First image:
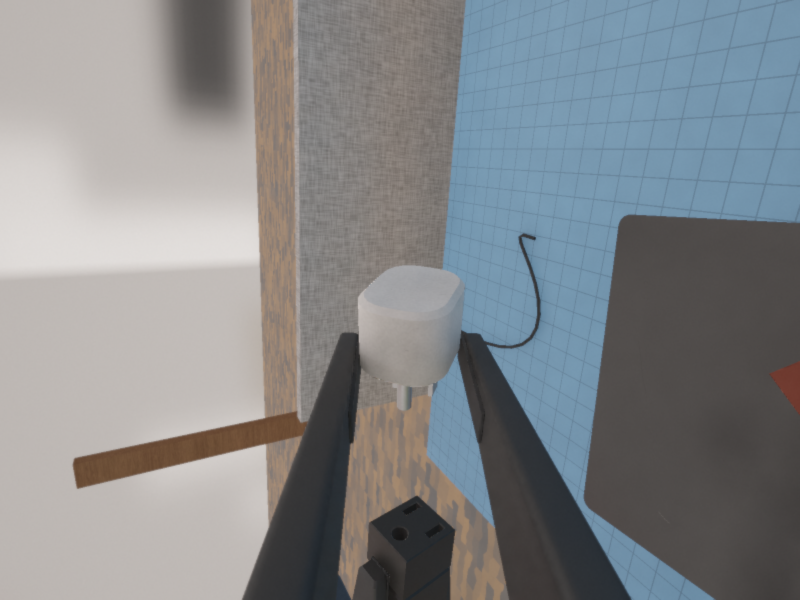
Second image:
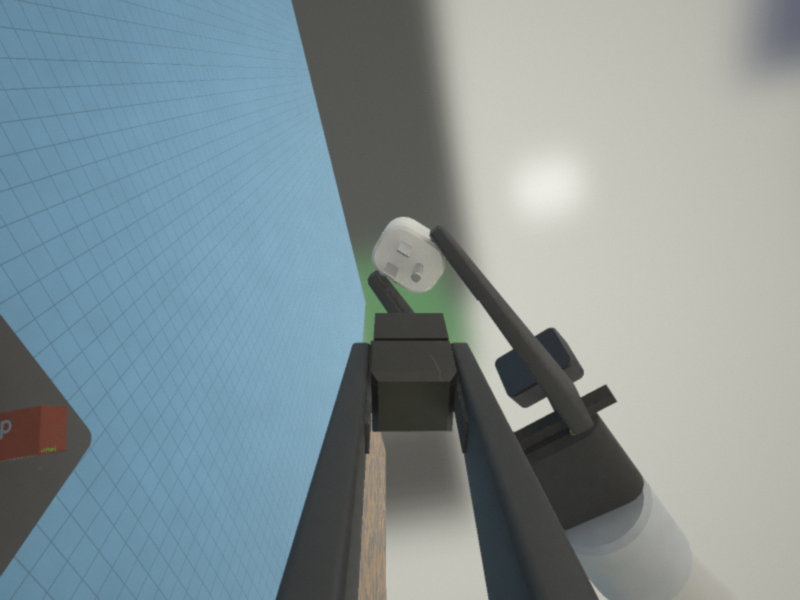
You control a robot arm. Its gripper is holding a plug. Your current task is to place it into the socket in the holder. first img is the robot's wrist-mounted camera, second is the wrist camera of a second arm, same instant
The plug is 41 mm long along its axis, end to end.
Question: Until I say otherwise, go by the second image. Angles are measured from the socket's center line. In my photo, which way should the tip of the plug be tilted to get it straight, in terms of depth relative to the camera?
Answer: Away from the camera

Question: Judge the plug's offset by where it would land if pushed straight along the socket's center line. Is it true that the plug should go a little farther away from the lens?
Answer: Yes

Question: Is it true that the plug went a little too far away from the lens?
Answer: No

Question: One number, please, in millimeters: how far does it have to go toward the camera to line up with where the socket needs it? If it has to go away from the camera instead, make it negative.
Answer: -6.3 mm

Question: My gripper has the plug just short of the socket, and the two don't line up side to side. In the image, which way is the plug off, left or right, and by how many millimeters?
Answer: Right, 0.9 mm

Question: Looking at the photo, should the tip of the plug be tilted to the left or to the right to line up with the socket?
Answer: To the right.

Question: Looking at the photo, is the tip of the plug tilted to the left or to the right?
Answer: To the left.
